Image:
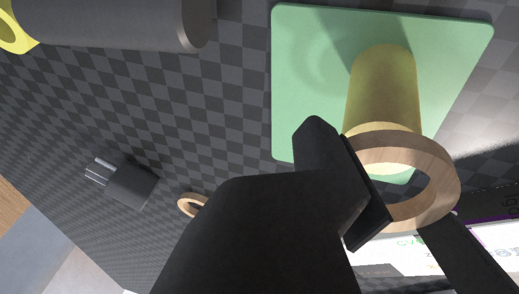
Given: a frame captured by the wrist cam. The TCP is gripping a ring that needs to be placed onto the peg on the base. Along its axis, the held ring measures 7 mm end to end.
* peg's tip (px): [379, 150]
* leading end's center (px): [380, 177]
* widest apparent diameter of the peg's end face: 84 px
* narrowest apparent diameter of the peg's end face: 53 px
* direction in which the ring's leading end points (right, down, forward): [0.19, -0.68, 0.71]
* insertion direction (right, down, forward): [0.28, -0.73, 0.63]
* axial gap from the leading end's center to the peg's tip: 13 mm
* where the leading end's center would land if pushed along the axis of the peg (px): [381, 145]
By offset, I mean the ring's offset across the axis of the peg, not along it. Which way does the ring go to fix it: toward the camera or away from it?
Away from the camera, 2 mm.
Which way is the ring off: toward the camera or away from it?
Toward the camera, 2 mm.
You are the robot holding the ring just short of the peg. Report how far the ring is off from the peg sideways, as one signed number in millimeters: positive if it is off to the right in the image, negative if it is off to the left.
+1 mm
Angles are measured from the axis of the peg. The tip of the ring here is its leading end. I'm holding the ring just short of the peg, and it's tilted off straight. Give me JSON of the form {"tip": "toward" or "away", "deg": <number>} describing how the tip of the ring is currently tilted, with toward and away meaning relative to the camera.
{"tip": "away", "deg": 4}
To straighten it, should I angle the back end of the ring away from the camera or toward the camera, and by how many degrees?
Away from the camera, 4 degrees
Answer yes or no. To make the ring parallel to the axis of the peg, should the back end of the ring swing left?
yes
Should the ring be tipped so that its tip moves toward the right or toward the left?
Its tip should move toward the right.
